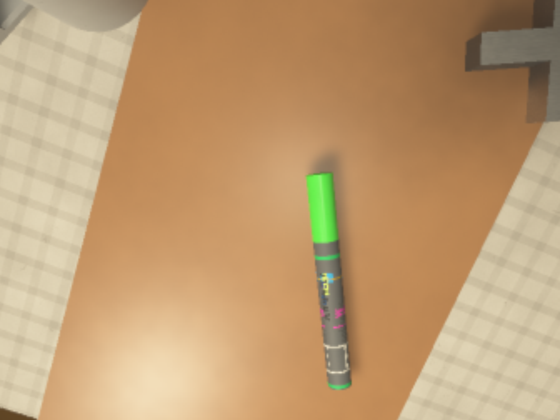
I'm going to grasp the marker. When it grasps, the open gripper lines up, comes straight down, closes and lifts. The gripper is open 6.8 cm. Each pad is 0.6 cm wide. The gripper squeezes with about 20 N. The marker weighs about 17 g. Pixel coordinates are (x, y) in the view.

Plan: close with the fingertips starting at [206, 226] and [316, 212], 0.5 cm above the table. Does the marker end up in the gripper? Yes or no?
No
